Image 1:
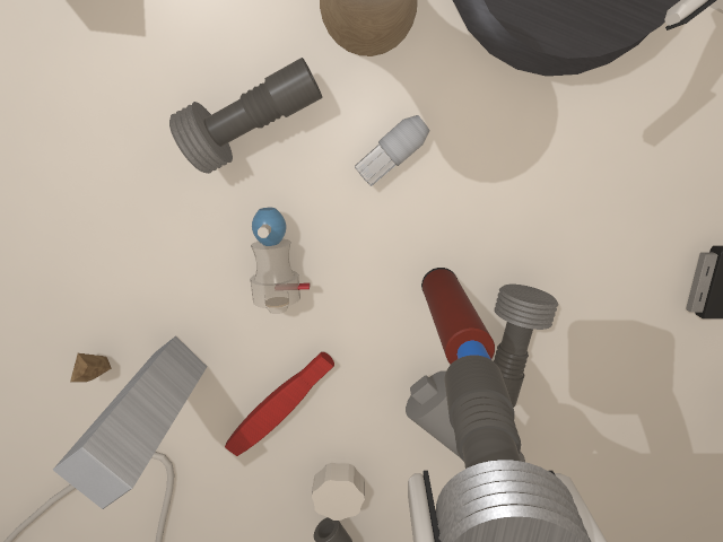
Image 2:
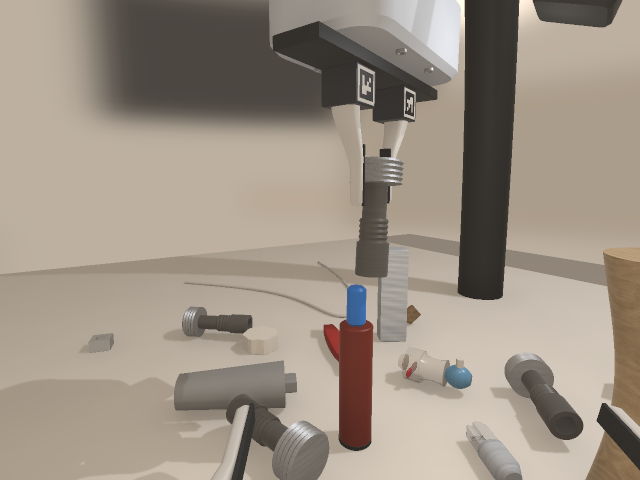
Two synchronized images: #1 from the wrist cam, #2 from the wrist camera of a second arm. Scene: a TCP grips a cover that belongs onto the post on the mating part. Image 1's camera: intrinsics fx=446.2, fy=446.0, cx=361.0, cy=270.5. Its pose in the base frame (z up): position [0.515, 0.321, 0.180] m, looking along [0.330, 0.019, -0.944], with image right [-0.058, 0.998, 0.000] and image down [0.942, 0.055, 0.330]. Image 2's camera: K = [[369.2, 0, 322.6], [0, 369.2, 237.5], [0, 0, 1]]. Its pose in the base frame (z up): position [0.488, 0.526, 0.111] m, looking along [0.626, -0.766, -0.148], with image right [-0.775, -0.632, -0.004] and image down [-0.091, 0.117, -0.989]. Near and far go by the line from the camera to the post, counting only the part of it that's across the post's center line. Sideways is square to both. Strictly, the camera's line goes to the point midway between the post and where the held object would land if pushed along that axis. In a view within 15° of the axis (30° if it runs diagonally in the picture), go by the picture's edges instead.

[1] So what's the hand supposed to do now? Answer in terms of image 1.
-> Swing the cover's tail end 6° right, pivoting on its leading end. Shift the cover 0.30 cm right and 0.75 cm away from the camera. Then slide it straight on.
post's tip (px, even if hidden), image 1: (485, 383)
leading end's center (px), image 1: (473, 379)
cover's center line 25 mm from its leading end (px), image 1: (485, 434)
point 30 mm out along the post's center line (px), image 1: (515, 448)
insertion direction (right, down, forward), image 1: [0.00, -0.33, 0.94]
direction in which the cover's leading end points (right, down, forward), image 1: [0.10, -0.34, 0.93]
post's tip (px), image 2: (356, 286)
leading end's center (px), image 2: (371, 275)
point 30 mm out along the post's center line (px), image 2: (357, 230)
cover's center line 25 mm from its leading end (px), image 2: (373, 228)
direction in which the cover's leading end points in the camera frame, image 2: [-0.04, 1.00, 0.06]
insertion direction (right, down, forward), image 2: [0.00, 0.99, 0.15]
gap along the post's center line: 0.59 cm
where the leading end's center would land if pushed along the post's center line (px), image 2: (370, 285)
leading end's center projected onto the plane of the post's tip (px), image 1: (468, 368)
